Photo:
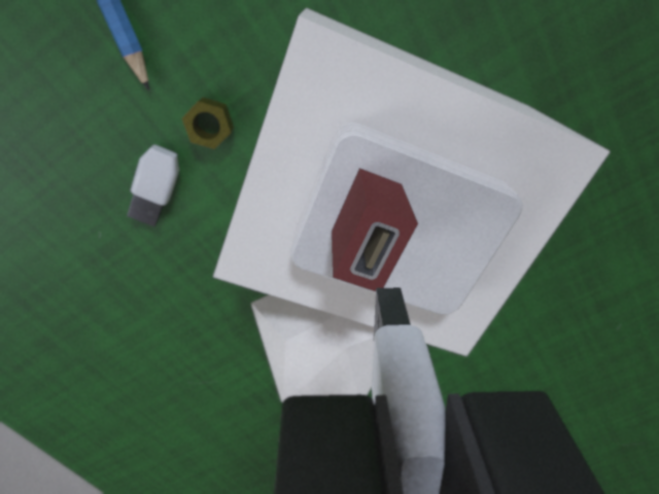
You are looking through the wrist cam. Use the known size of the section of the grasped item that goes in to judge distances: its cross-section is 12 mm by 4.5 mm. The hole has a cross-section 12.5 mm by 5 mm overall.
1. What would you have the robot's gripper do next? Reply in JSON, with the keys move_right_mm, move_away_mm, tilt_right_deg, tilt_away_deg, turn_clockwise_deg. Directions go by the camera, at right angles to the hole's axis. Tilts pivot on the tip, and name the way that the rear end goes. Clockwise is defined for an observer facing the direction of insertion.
{"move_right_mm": 0.0, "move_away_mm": 0.0, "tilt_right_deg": 0, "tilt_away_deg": 0, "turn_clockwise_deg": 22}
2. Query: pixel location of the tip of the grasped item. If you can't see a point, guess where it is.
(386, 314)
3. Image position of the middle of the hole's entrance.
(374, 251)
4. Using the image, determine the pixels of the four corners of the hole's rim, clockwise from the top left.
(375, 224), (396, 232), (373, 276), (353, 270)
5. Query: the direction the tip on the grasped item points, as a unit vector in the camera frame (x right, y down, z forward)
[-0.01, -0.48, 0.88]
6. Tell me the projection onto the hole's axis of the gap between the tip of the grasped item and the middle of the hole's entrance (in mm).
23 mm
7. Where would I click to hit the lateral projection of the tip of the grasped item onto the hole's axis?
(386, 314)
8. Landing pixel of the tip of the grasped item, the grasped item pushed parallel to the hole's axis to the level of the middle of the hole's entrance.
(374, 251)
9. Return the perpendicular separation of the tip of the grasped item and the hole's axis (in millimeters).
0 mm
